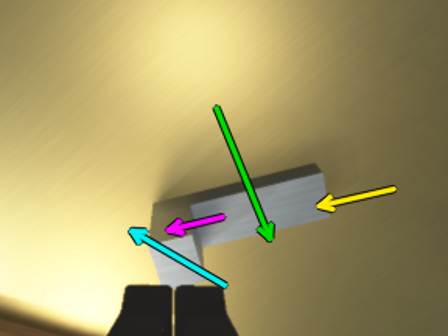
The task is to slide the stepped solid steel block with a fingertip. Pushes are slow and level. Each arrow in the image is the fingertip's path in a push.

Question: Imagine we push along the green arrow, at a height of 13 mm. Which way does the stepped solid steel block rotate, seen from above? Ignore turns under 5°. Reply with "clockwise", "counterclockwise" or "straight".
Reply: clockwise

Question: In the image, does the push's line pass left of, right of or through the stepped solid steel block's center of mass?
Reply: Right of it

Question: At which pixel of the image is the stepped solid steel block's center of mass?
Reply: (219, 221)

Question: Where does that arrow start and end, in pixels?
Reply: From (216, 107) to (270, 238)
